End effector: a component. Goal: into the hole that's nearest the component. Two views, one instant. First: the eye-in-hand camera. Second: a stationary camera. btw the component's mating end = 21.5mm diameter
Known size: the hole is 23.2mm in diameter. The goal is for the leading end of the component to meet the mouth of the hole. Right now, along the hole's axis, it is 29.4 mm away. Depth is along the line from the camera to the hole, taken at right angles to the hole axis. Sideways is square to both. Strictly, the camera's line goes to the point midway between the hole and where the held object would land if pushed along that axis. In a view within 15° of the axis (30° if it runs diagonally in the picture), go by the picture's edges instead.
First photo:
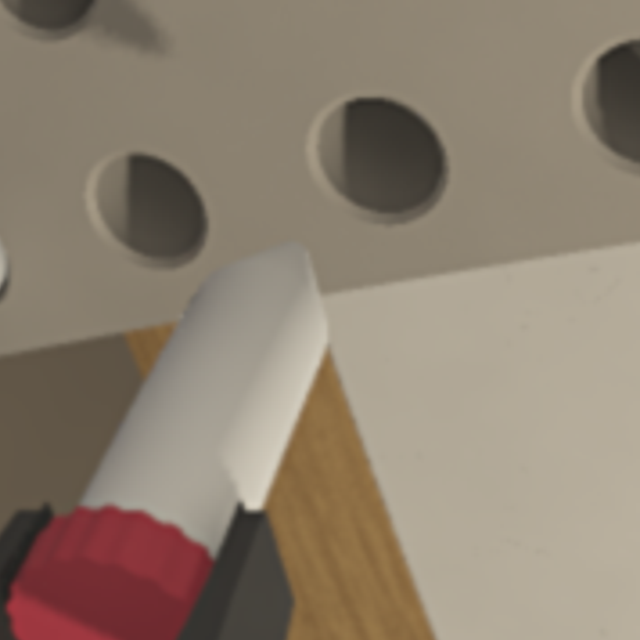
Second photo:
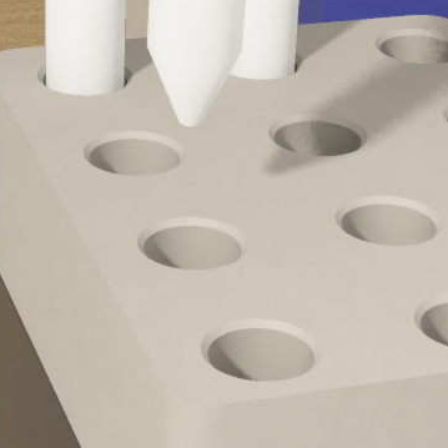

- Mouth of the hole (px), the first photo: [376, 160]
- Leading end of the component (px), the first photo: [292, 255]
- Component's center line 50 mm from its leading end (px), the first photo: [196, 454]
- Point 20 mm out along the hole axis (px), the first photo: [339, 219]
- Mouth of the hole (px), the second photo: [192, 242]
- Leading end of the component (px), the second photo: [190, 120]
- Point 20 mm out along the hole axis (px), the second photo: [195, 166]
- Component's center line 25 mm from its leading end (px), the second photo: [196, 23]
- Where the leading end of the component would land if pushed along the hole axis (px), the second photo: [186, 233]
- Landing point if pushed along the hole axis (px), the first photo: [351, 166]
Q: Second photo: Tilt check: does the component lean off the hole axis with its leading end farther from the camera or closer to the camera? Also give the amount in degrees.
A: Farther, 5°
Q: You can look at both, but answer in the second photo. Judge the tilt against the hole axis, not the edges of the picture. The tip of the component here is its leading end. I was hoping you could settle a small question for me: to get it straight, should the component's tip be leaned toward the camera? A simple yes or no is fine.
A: Yes
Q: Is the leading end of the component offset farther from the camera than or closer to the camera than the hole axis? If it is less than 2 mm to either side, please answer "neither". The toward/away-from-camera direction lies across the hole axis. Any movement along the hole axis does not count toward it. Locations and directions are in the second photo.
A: Farther
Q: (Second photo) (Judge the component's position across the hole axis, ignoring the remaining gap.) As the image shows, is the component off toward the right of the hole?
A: No
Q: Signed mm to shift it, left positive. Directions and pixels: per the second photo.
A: -1.6 mm
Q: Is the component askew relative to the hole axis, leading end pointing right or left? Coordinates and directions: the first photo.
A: Left
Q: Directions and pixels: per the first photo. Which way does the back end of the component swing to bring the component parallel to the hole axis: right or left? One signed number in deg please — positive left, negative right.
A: 4
